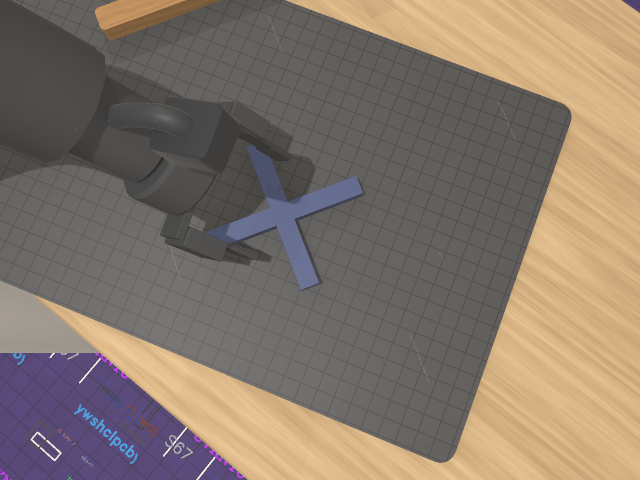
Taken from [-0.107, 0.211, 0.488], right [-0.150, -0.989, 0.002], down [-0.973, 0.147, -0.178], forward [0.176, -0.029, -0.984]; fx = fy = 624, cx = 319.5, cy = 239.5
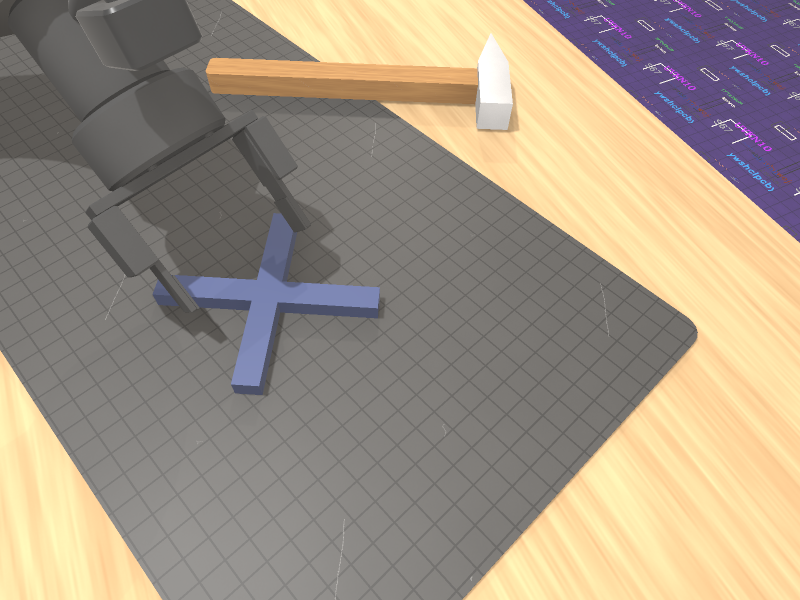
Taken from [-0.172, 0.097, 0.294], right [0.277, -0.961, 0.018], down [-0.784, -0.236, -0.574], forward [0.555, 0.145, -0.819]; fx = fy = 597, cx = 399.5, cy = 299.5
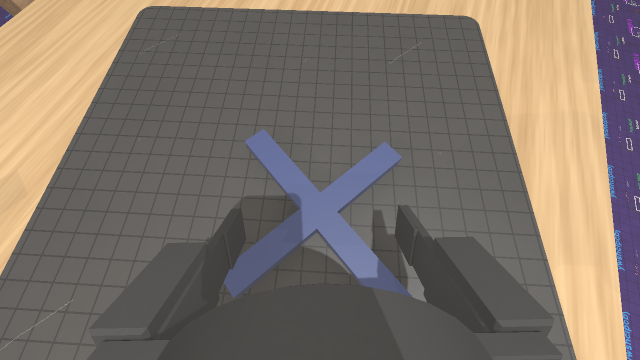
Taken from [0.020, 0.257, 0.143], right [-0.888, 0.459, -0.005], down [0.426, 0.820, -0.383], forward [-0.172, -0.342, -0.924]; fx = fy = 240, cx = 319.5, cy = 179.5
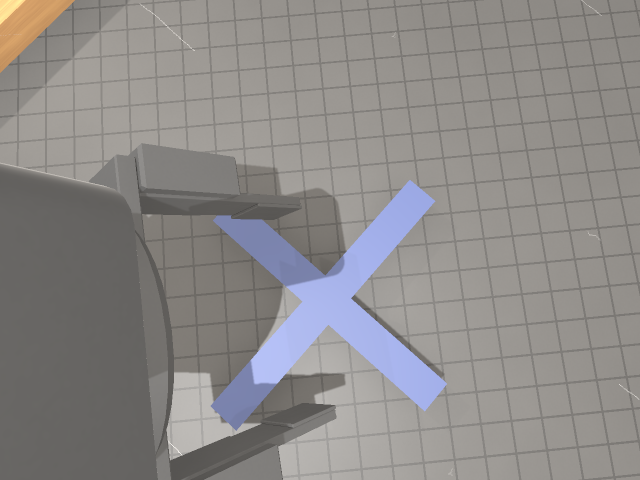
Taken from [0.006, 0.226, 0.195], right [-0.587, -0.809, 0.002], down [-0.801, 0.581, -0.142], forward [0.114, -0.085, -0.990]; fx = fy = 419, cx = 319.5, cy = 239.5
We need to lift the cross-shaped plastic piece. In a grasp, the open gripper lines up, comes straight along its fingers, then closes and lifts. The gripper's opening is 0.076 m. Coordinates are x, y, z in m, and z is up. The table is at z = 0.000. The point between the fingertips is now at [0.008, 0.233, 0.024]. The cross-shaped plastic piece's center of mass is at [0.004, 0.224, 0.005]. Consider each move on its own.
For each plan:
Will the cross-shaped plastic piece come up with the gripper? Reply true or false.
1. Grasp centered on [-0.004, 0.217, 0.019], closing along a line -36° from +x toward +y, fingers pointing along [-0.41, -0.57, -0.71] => false
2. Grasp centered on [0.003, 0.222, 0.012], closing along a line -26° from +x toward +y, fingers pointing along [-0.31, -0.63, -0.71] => false
